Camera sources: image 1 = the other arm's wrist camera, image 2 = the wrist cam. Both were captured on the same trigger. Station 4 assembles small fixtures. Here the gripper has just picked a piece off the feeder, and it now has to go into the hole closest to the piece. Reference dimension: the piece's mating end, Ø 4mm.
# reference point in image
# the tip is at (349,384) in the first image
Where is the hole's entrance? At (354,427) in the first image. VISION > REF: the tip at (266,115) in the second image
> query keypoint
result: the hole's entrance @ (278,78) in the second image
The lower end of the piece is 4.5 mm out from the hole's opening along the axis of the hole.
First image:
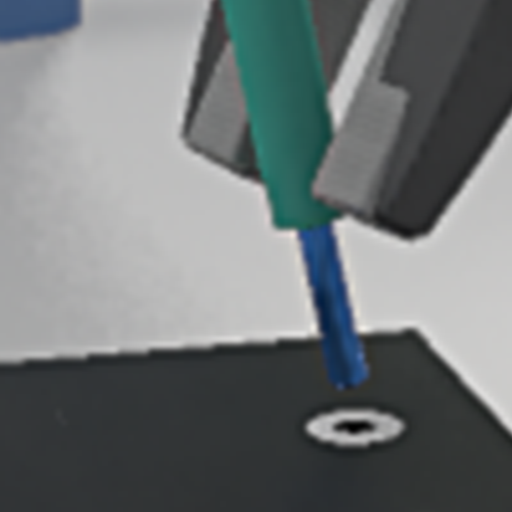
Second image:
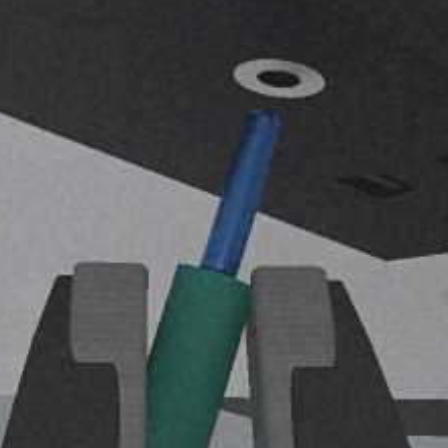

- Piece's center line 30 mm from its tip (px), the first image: (287,103)
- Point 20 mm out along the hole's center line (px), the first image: (352,241)
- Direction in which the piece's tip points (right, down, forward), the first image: [0.21, 0.91, 0.36]
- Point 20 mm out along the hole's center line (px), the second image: (256,257)
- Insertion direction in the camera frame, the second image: [0.16, -0.90, 0.40]
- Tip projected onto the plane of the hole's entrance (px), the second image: (271,76)
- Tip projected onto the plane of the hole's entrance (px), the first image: (350,425)

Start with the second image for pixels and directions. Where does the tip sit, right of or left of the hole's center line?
Left

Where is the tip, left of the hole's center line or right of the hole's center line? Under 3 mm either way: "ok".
ok

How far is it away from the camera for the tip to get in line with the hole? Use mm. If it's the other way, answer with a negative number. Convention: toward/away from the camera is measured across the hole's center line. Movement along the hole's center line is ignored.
0.3

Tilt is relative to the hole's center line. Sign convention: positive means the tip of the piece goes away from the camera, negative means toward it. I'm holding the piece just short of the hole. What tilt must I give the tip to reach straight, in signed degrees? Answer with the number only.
6.1

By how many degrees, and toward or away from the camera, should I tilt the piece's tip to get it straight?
6.1 degrees, away from the camera.

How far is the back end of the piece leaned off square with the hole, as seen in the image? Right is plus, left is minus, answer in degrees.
-9.5°

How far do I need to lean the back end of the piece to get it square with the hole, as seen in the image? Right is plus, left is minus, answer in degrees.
9.5°
